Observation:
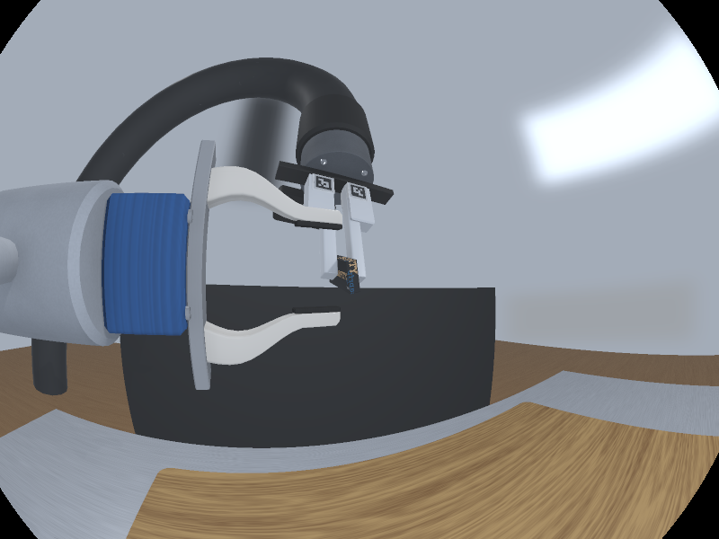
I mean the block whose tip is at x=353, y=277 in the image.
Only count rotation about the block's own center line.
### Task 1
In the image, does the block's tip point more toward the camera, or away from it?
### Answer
toward
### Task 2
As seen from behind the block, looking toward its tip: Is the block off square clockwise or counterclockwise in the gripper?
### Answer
clockwise
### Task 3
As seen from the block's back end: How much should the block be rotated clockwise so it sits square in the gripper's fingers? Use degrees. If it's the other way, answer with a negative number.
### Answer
-18
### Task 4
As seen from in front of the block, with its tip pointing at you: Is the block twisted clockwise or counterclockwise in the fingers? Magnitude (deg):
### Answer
18° counterclockwise
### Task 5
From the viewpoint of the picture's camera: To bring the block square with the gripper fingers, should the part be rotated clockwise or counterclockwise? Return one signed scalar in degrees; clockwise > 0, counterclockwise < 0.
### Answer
18
